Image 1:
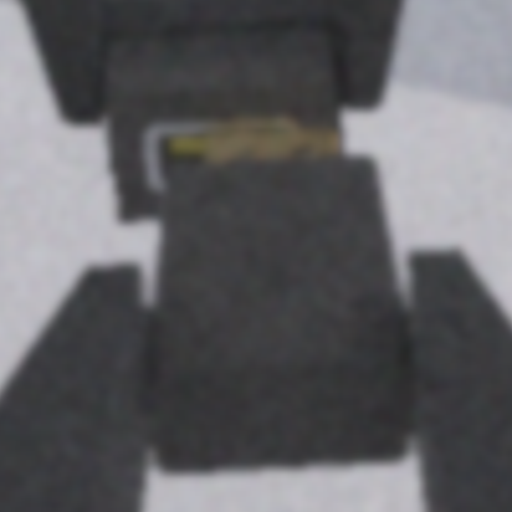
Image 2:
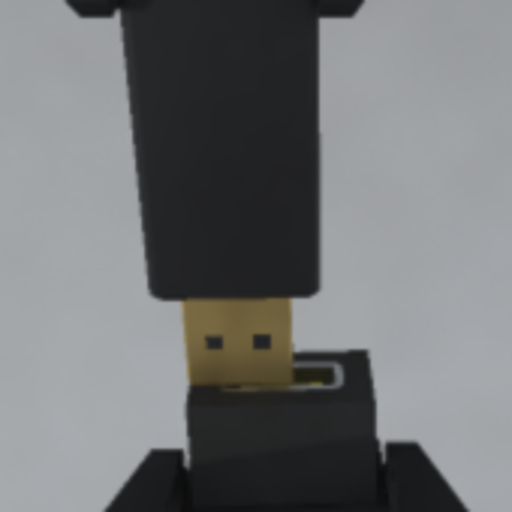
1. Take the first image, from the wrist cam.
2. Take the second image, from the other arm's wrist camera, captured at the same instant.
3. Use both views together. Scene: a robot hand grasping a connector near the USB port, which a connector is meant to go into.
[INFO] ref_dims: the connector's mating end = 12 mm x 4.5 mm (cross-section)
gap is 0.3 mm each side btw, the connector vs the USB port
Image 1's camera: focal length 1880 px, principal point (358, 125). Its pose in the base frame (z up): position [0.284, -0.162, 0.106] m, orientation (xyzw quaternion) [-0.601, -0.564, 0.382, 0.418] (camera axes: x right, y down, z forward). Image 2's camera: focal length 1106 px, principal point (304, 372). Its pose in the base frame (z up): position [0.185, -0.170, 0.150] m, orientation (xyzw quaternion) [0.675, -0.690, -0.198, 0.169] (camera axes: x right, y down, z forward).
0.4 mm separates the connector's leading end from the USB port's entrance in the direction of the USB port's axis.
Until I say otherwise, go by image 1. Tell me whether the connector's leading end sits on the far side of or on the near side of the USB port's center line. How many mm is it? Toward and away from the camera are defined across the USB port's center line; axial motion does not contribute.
0.0 mm

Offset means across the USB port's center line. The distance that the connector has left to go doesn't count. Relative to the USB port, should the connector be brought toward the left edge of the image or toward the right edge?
It should be brought toward the left edge.

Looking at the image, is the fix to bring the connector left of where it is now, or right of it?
The fix is to bring it left.

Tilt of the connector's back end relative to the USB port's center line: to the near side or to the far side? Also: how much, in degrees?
6° to the near side

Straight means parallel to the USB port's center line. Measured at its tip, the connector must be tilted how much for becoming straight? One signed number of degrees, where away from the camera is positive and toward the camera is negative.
-6°

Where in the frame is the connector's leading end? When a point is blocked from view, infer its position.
(272, 154)

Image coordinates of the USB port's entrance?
(223, 154)

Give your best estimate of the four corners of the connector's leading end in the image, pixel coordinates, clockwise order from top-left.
(206, 134), (335, 128), (337, 173), (209, 180)

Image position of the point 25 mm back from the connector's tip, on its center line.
(276, 257)

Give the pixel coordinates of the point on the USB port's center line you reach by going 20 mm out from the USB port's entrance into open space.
(225, 258)

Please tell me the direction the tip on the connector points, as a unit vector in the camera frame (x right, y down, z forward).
[-0.05, -0.32, 0.95]

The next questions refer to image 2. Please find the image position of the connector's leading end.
(241, 374)

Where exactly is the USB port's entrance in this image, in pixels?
(280, 377)

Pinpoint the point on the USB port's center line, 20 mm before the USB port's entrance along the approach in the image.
(273, 210)

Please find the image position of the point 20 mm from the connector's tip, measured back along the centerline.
(232, 215)

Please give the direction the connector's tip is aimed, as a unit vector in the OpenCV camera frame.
[0.02, 0.84, 0.54]

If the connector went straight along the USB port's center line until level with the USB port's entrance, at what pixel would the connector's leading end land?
(241, 378)

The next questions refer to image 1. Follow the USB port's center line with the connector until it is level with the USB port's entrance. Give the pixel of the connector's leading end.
(272, 152)
